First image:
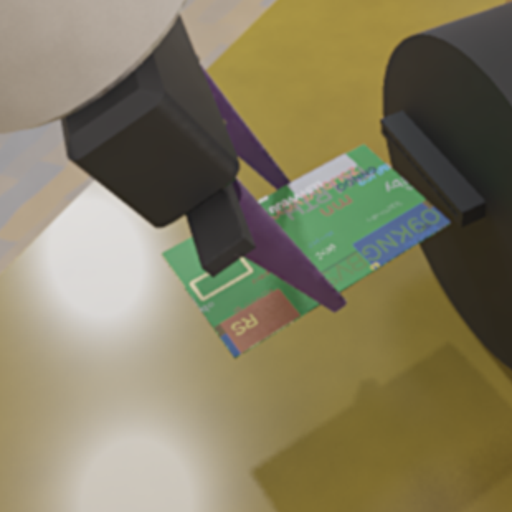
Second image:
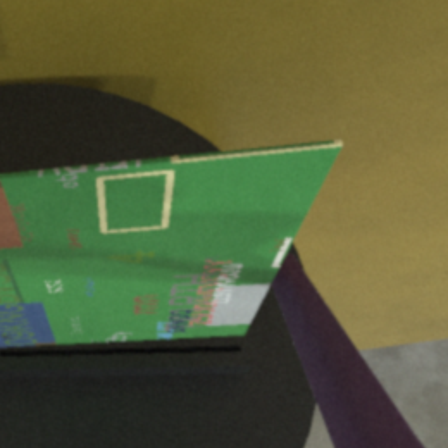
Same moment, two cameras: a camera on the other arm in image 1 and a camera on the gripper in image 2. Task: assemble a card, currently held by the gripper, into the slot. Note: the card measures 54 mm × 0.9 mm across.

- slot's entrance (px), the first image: (418, 170)
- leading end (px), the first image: (405, 181)
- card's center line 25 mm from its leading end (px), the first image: (349, 213)
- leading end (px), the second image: (114, 339)
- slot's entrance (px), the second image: (117, 351)
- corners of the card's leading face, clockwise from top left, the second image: (0, 343), (236, 331), (237, 335), (0, 347)
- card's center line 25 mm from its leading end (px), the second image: (112, 307)
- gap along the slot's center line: 6.6 mm
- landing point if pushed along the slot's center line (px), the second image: (111, 345)
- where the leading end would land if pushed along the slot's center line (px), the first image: (420, 175)
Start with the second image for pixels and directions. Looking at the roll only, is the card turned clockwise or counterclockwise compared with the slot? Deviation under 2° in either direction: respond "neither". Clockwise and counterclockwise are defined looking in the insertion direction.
neither
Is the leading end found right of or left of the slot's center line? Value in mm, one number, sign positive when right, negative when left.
-1.3
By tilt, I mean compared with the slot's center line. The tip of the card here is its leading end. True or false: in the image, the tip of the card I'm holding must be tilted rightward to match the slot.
False
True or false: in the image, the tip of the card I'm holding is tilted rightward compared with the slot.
True
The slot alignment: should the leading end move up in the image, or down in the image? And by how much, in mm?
1.3 mm down
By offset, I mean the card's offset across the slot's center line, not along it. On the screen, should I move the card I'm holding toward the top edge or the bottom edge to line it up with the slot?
bottom
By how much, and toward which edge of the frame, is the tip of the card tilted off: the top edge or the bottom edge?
2° toward the bottom edge
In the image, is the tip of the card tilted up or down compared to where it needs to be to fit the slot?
down
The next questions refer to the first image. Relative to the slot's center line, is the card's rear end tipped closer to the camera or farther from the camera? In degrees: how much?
3° closer
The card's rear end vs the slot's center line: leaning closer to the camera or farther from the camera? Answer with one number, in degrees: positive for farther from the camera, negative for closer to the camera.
-3
